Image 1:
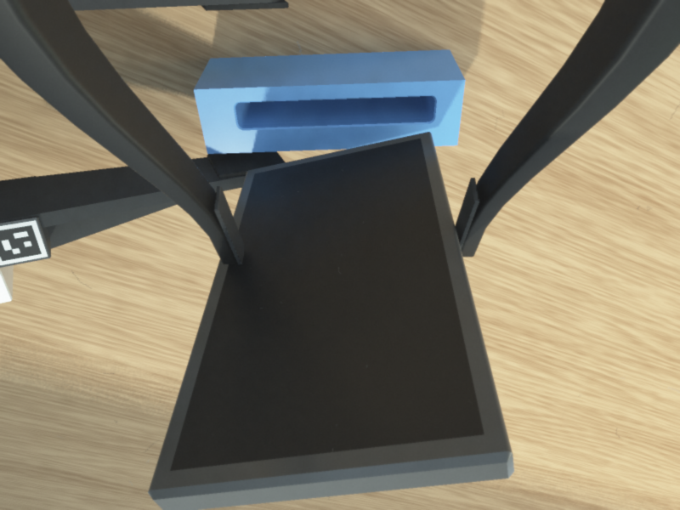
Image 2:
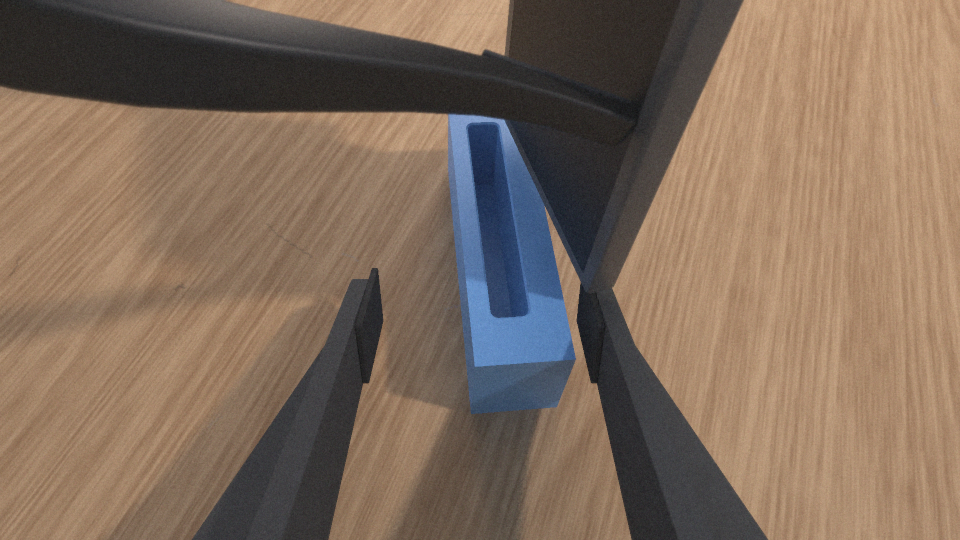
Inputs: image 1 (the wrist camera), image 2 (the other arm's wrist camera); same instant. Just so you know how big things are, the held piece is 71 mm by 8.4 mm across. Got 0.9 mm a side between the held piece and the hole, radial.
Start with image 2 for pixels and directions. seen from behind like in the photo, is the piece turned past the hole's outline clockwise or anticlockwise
anticlockwise

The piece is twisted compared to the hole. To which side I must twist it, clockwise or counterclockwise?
Clockwise

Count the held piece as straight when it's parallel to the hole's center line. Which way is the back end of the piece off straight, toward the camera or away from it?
Toward the camera, by 2°.

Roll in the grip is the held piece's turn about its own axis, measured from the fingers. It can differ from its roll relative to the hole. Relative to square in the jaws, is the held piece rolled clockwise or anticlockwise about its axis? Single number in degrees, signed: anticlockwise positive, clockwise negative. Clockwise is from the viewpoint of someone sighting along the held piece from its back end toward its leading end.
12

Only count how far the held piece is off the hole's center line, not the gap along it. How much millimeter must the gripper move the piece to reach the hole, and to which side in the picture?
15 mm to the left

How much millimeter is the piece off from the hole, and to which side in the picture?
15 mm to the right

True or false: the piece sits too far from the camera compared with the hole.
True
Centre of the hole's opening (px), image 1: (335, 113)
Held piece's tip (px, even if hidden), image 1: (338, 159)
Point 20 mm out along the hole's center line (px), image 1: (335, 138)
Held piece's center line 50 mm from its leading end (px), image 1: (334, 240)
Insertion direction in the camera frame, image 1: [-0.01, -0.63, 0.77]
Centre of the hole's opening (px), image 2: (495, 208)
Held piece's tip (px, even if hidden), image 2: (550, 191)
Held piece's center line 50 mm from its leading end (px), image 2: (583, 43)
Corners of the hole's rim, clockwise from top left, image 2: (467, 123), (497, 122), (529, 314), (491, 317)
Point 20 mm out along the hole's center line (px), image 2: (499, 160)
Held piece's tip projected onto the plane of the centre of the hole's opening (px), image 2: (548, 204)
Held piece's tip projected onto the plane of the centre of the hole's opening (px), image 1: (338, 152)

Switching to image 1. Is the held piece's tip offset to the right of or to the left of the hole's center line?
Right

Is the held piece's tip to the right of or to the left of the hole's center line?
Right
